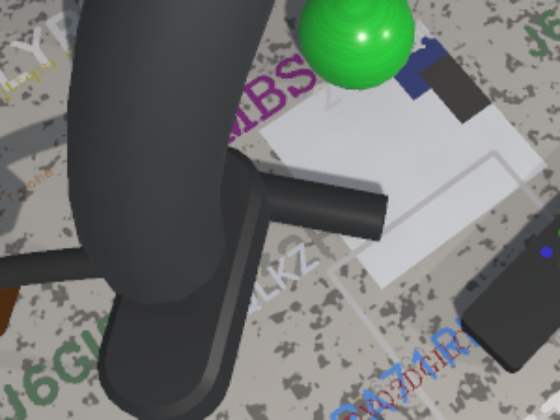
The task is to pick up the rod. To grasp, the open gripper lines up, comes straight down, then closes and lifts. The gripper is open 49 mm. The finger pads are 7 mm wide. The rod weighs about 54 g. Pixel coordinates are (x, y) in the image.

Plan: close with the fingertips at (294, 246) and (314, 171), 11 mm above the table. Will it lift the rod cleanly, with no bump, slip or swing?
Yes
